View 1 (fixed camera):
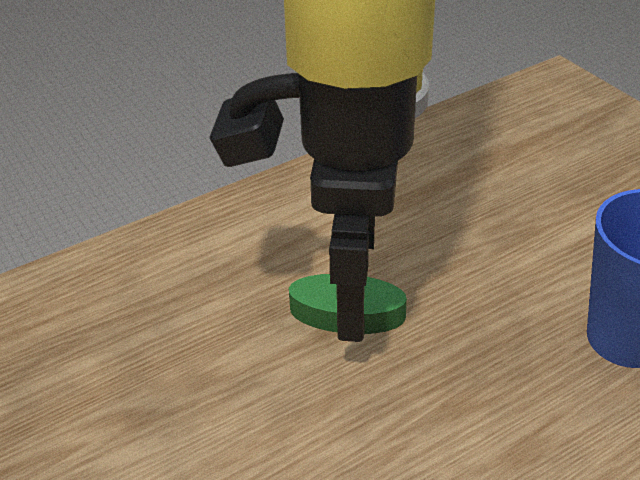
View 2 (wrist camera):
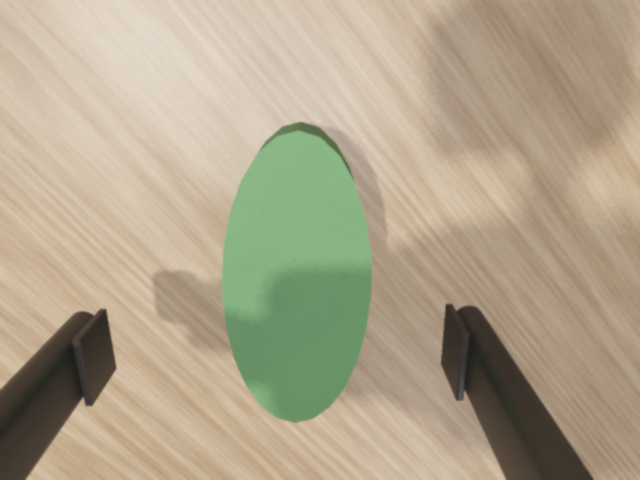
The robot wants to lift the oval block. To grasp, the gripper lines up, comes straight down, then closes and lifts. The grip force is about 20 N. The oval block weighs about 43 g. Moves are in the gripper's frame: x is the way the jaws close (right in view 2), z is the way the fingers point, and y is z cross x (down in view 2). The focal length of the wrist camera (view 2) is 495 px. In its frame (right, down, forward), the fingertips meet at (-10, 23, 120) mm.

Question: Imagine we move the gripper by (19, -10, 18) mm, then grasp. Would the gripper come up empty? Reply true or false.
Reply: false

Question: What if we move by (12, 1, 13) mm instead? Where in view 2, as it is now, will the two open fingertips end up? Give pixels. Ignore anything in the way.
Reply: (178, 318) and (477, 313)

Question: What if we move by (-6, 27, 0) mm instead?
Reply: (106, 430) and (412, 425)

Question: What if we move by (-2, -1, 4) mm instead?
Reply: (111, 325) and (432, 321)

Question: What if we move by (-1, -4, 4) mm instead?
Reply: (113, 317) and (436, 313)

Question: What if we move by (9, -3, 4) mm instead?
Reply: (154, 319) and (477, 314)

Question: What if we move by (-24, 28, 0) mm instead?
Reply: (38, 434) and (344, 429)
